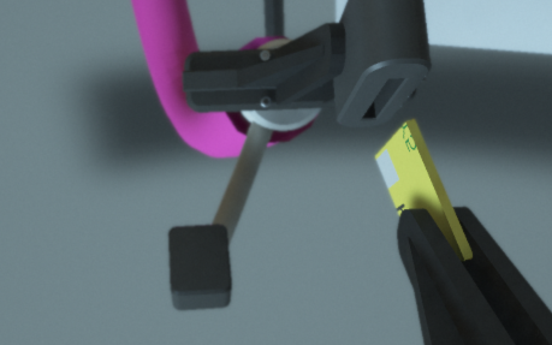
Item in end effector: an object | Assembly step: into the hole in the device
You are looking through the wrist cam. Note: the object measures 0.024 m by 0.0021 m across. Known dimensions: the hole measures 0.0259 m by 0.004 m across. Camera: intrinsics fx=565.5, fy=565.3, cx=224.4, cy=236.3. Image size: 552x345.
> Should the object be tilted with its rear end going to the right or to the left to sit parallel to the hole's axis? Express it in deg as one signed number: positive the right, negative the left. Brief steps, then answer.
Leading end at (392, 138)
10 mm back along its center line: (409, 177)
If it were straight, that would be at (397, 179)
The difference has a component of 12.3 px to the right
At about 4.52 px/mm, that's 12.3 / 4.52 = 2.7 mm
Its rear end leans asin(2.7 / 10) = 16° that way, so its leading end points to the left
=> -16
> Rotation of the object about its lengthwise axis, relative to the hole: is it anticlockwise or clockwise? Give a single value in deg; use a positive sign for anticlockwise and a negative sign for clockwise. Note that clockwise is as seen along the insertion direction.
0
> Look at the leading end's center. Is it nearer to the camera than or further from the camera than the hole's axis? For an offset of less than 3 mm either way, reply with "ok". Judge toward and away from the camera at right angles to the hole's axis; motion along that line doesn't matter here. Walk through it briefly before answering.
Leading end at (392, 138), hole at (382, 101)
Gap along the axis ≈ 14.1 mm
Pushed straight in, it lands at (386, 82)
Its miss has a component of 17.9 px nearer to the camera
Scale that way ≈ 1.55 px/mm
Offset = 17.9 / 1.55 = 11.5 mm
=> nearer
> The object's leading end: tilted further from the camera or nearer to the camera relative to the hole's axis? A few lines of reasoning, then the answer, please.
Leading end at (392, 138)
10 mm back along its center line: (409, 177)
If it were straight, that would be at (397, 179)
The difference has a component of 1.0 px further from the camera
At about 1.04 px/mm, that's 1.0 / 1.04 = 1.0 mm
Its rear end leans asin(1.0 / 10) = 6° that way, so its leading end points nearer to the camera
=> nearer
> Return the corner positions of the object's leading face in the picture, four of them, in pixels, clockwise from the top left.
(405, 121), (414, 118), (382, 153), (374, 155)
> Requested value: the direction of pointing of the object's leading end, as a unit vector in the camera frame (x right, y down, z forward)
[-0.33, -0.93, 0.15]
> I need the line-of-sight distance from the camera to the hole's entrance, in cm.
15.6 cm
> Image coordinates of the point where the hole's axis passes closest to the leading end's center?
(387, 153)
